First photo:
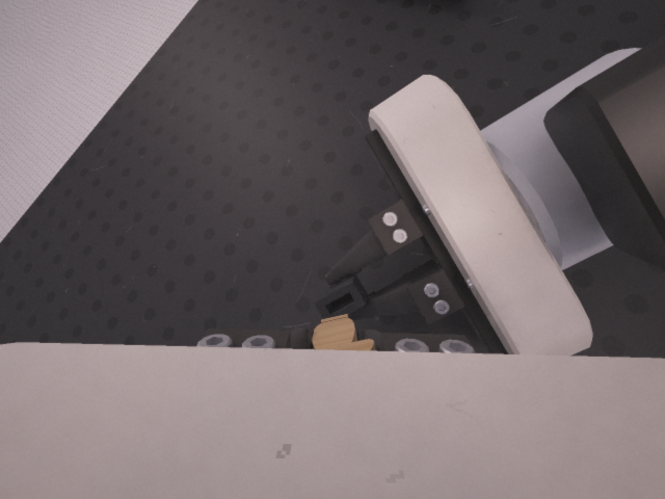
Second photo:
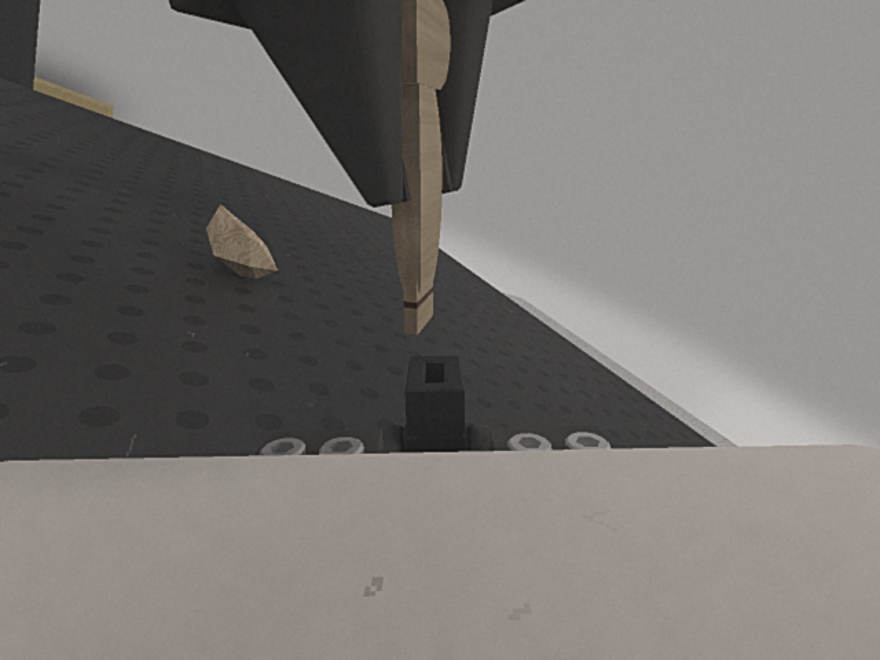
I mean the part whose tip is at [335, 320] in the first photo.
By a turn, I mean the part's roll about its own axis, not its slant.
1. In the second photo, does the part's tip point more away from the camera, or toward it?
away
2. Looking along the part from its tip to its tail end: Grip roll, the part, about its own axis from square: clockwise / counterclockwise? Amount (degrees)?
clockwise, 14°
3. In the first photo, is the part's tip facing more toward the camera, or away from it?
away
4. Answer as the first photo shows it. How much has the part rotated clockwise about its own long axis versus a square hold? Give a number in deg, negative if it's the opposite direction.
-14
